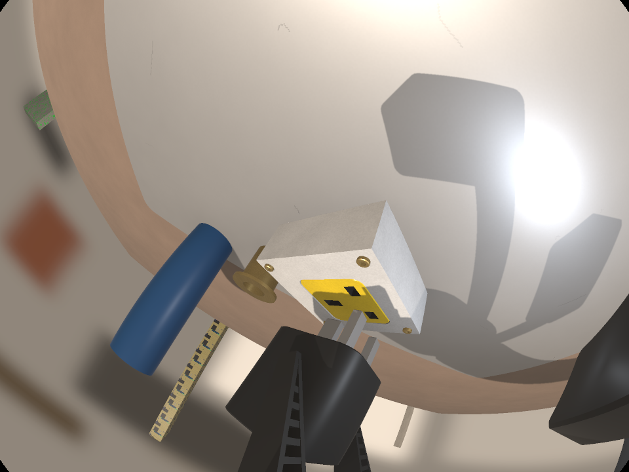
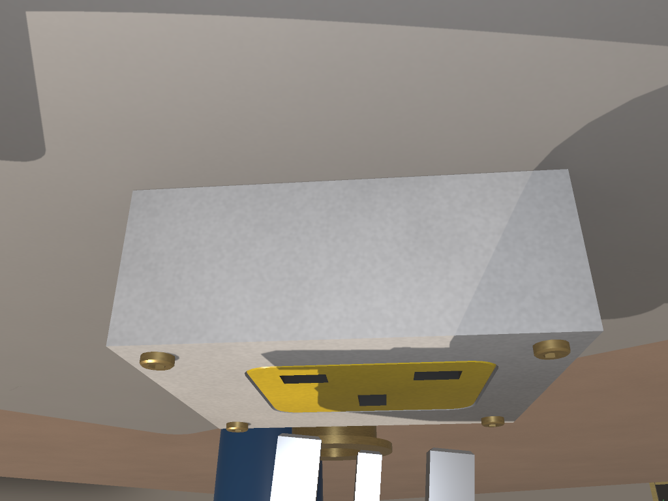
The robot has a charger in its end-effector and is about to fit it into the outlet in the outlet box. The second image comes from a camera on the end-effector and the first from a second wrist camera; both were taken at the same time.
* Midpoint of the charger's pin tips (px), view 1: [349, 324]
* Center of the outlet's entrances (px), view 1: [345, 303]
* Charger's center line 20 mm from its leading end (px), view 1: [329, 362]
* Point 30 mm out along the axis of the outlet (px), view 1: [322, 360]
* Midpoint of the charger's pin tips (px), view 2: [371, 448]
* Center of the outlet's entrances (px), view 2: [371, 391]
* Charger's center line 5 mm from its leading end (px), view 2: [369, 481]
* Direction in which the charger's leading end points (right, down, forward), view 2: [0.09, -0.92, 0.39]
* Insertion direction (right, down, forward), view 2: [-0.01, -0.89, 0.45]
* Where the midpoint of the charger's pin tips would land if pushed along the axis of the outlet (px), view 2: [369, 381]
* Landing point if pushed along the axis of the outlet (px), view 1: [357, 303]
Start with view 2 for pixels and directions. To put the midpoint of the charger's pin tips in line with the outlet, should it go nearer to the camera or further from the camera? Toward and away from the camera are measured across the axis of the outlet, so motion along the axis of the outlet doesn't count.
Further
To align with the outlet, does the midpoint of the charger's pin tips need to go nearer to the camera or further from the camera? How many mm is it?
6.6 mm further
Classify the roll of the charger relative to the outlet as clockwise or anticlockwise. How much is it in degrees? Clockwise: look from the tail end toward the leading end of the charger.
5° clockwise
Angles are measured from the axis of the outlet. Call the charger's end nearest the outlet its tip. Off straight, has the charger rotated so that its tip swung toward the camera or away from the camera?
Toward the camera
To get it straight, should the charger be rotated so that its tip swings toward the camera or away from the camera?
Away from the camera
